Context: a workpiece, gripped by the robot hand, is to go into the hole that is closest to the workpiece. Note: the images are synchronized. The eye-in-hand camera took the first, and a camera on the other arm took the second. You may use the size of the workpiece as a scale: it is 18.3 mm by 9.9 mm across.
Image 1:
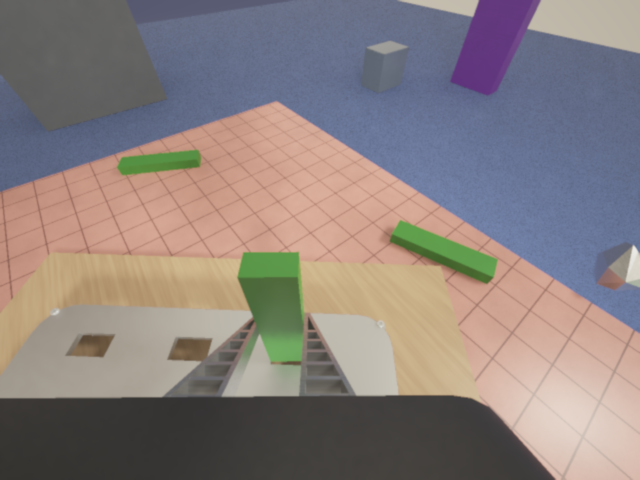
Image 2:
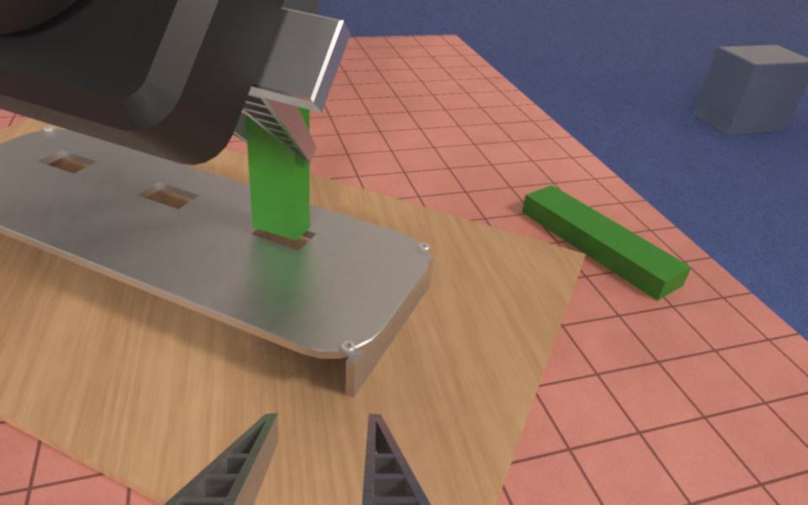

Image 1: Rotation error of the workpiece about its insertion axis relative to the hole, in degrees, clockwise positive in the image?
-3
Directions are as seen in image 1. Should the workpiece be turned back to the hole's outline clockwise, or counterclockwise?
clockwise
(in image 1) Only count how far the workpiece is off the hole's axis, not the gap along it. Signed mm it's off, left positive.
1 mm
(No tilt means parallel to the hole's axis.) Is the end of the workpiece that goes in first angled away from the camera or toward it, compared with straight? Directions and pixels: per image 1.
toward
